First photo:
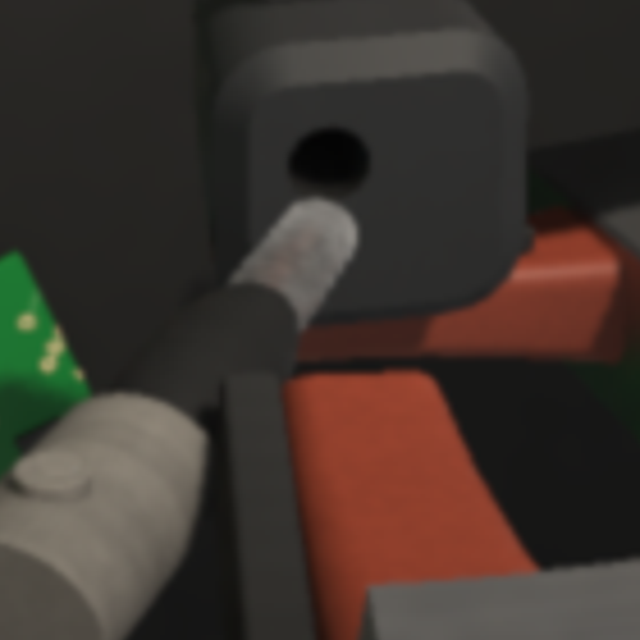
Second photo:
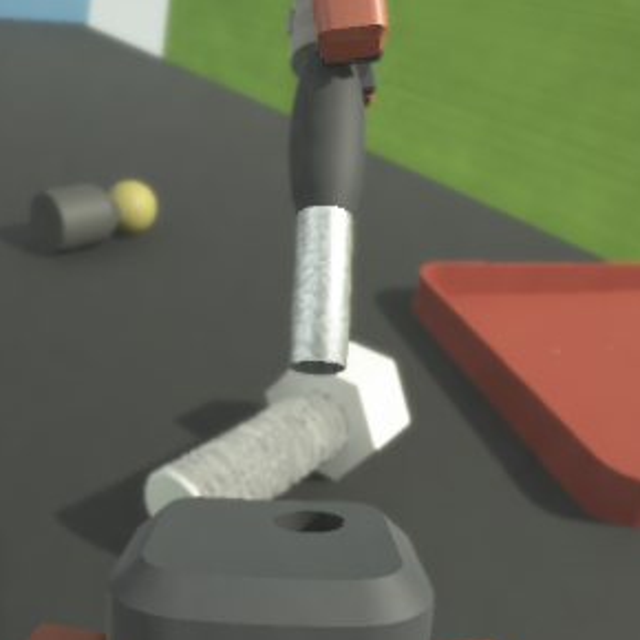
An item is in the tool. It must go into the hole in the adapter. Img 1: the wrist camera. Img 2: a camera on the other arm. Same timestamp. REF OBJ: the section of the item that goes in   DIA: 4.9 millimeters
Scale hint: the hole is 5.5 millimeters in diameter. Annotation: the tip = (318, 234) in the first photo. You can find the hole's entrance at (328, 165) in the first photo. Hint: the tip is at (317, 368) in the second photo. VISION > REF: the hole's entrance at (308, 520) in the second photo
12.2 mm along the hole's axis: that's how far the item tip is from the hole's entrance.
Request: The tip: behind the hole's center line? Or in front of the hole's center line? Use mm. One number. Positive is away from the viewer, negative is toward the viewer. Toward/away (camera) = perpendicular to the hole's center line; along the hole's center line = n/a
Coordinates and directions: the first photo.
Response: -0.8

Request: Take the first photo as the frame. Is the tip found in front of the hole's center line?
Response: Yes

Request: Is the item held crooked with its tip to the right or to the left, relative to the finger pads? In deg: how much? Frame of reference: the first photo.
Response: Right, 21.6 degrees

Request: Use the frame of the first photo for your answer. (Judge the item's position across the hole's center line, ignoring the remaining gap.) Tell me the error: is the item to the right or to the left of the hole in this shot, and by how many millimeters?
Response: To the left, 2.0 millimeters

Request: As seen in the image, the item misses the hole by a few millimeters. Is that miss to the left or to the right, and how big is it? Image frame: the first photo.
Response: To the left, 2.0 mm

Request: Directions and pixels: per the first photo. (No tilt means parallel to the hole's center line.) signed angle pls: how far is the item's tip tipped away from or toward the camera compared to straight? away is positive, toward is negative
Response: +8.2°

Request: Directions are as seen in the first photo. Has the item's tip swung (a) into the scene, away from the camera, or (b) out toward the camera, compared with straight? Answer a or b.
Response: a

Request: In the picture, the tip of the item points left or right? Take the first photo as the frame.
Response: right
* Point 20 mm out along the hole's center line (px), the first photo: (374, 286)
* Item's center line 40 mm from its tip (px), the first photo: (36, 585)
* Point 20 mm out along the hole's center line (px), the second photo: (320, 270)
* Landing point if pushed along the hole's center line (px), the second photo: (309, 512)
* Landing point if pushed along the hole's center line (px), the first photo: (296, 165)

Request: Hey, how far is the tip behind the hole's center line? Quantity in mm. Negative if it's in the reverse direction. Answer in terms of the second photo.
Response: 2.1
